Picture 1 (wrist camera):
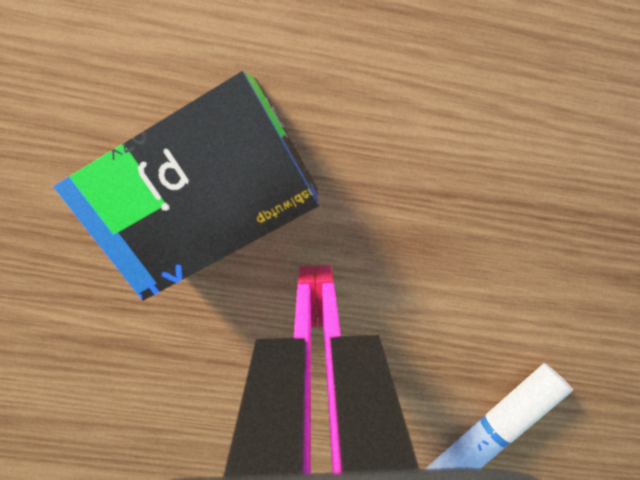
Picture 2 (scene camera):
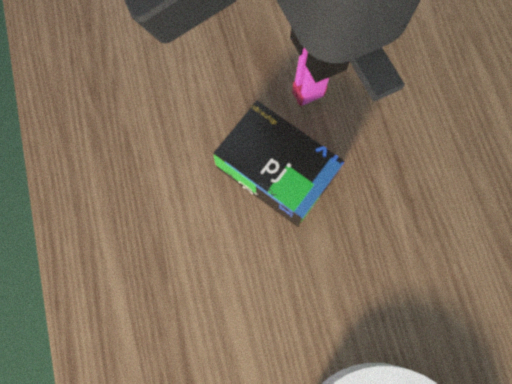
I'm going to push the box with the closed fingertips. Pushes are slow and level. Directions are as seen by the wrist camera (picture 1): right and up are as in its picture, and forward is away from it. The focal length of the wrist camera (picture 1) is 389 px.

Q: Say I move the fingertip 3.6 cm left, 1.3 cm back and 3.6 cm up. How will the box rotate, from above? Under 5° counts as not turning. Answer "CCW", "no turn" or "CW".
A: no turn

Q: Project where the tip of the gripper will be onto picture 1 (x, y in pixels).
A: (226, 204)
